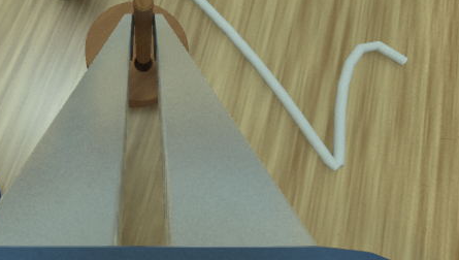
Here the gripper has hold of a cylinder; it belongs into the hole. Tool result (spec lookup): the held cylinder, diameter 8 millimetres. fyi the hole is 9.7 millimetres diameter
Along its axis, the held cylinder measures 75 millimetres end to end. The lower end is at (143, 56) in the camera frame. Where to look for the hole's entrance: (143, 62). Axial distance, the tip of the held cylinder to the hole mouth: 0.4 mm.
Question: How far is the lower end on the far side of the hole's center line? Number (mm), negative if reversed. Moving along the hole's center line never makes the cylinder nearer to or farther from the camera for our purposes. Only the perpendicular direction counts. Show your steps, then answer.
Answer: Lower end at (143, 56), hole at (143, 62)
Gap along the axis ≈ 0.4 mm
Pushed straight in, it lands at (143, 57)
Its miss has a component of 5.4 px to the far side
Scale that way ≈ 1.75 px/mm
Offset = 5.4 / 1.75 = 3.1 mm
Answer: 3.1
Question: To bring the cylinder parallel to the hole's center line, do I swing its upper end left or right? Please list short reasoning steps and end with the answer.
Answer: Lower end at (143, 56)
50 mm back along its center line: (143, 23)
If it were straight, that would be at (153, 25)
The difference has a component of 9.7 px left
At about 2.28 px/mm, that's 9.7 / 2.28 = 4.3 mm
Its upper end leans asin(4.3 / 50) = 5° that way, so its lower end points right
Answer: Right
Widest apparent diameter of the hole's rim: 18 px
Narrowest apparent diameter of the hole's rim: 17 px
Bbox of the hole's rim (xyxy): [134, 54, 151, 71]
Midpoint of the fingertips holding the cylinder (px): (143, 19)
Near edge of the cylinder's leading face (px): (141, 62)
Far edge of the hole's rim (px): (145, 54)
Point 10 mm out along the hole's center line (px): (144, 57)
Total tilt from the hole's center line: 5°
